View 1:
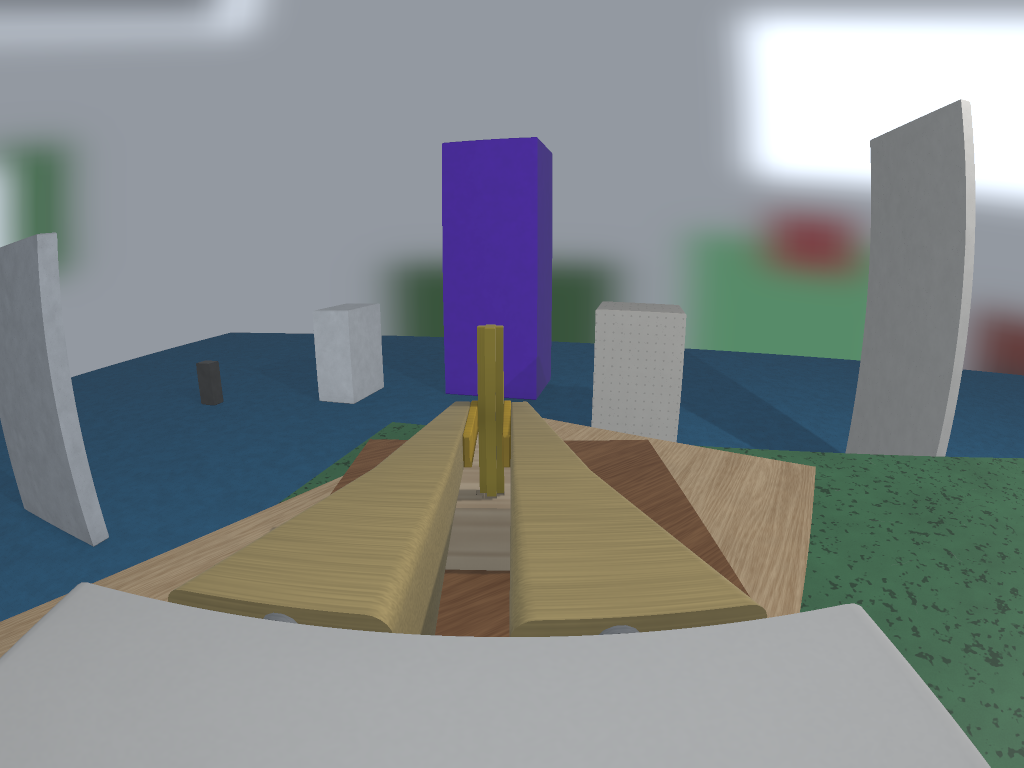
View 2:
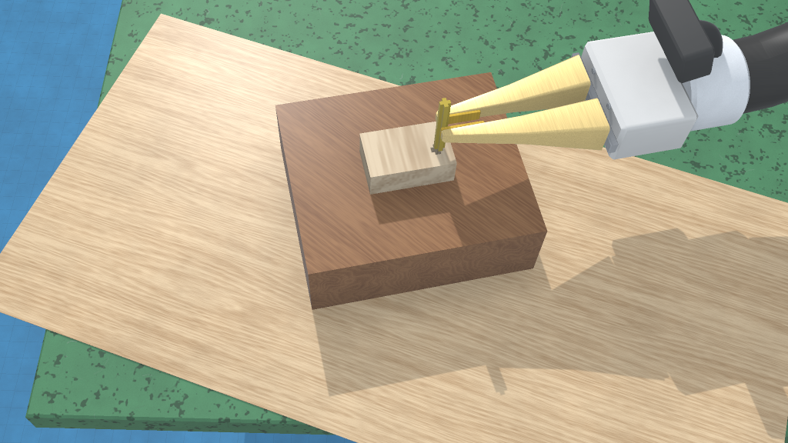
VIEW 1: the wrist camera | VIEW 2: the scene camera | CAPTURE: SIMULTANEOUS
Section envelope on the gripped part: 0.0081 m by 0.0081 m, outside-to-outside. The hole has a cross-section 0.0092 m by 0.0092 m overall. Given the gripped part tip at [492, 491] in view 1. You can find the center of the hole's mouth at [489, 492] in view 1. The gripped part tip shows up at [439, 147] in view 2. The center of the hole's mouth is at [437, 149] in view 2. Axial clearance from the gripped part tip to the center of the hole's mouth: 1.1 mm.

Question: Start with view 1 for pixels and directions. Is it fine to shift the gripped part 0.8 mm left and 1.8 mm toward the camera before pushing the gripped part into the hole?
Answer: No. That move goes the wrong way. Shift the gripped part 0.8 mm left and 1.8 mm away from the camera. Then slide it straight in.
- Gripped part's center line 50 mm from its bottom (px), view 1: [490, 343]
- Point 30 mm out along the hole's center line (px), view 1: [488, 407]
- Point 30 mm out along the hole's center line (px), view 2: [440, 125]
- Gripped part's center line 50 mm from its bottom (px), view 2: [444, 106]
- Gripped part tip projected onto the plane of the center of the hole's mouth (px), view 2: [438, 147]
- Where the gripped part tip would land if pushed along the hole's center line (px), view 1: [492, 494]

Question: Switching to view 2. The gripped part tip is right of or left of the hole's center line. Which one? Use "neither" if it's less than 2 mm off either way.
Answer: neither
